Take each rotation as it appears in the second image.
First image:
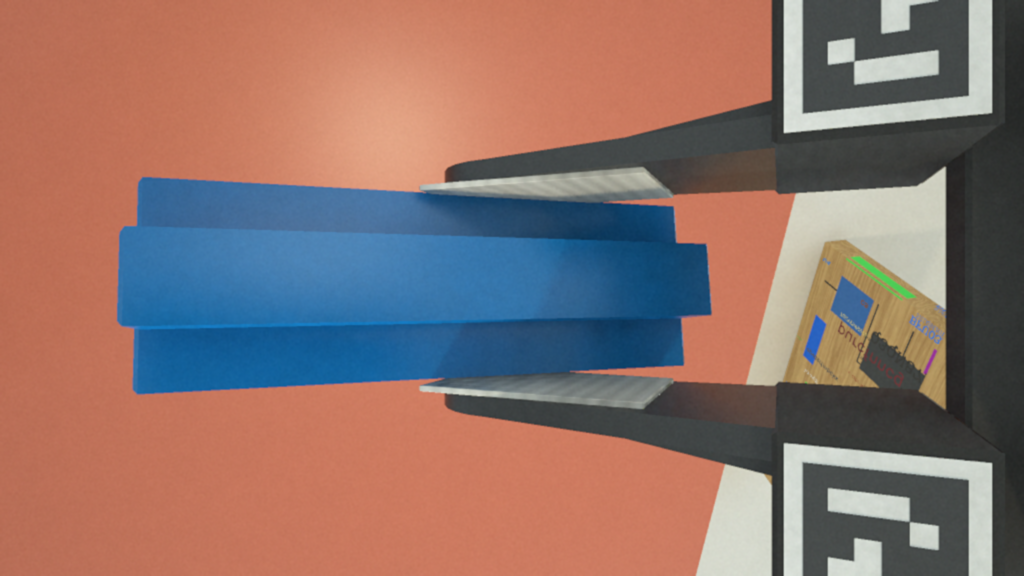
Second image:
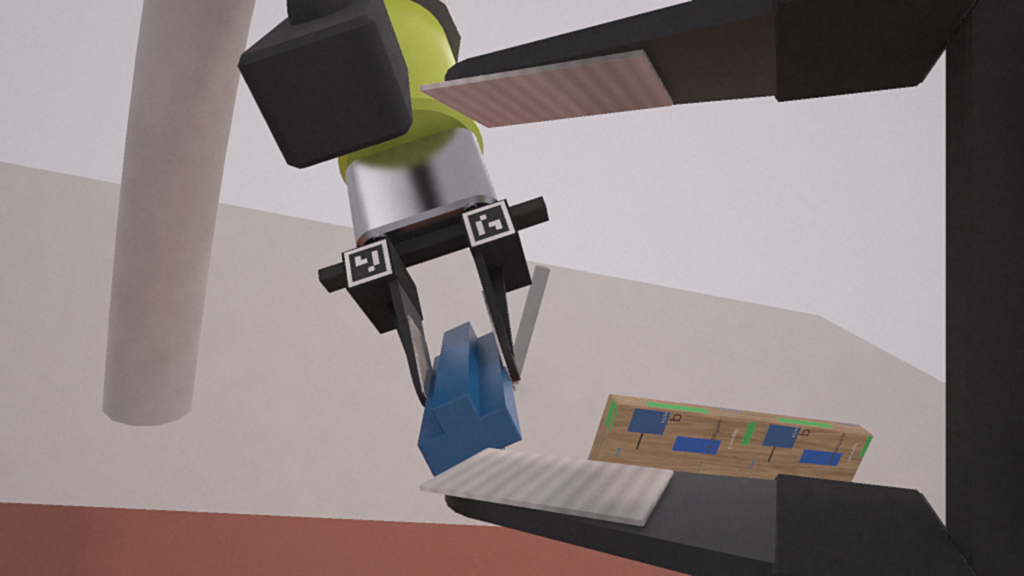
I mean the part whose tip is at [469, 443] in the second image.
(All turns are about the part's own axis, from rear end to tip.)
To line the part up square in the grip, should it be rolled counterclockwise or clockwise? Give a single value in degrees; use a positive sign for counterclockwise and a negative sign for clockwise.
-6.1
